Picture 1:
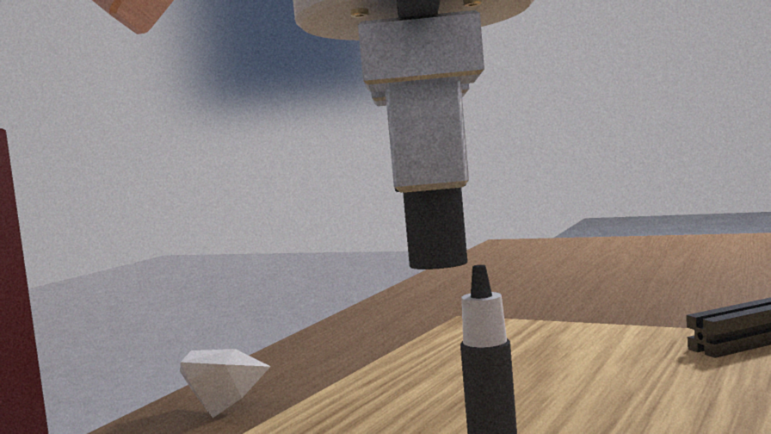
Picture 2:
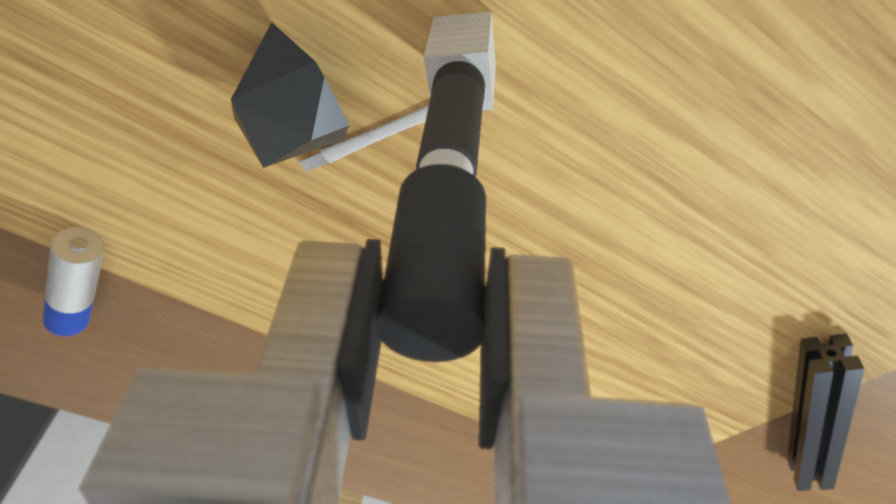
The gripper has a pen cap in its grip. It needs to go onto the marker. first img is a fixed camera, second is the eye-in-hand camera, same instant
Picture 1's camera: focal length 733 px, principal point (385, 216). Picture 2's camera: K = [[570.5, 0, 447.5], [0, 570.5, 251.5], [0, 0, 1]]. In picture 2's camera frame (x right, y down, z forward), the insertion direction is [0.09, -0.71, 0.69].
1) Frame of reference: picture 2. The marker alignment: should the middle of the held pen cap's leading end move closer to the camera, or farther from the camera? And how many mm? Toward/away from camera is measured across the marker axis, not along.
farther, 12.0 mm
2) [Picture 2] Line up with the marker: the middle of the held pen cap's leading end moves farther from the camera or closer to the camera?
farther
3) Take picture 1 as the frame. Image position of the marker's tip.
(479, 265)
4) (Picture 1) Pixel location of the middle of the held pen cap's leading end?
(438, 265)
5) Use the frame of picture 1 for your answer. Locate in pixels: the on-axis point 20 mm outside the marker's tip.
(473, 199)
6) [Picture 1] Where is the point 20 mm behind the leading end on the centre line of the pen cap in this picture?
(432, 198)
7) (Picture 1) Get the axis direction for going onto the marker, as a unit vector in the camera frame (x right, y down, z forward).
[0.09, 0.99, 0.10]
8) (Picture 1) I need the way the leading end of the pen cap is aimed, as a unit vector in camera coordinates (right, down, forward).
[0.09, 0.99, 0.06]
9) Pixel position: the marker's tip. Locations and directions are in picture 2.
(436, 236)
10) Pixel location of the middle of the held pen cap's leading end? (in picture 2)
(442, 198)
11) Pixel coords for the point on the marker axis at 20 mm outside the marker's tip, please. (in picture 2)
(425, 308)
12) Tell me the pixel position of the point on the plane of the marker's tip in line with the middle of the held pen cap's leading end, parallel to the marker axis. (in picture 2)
(443, 194)
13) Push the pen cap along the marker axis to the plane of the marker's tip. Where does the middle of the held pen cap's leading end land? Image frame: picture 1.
(438, 268)
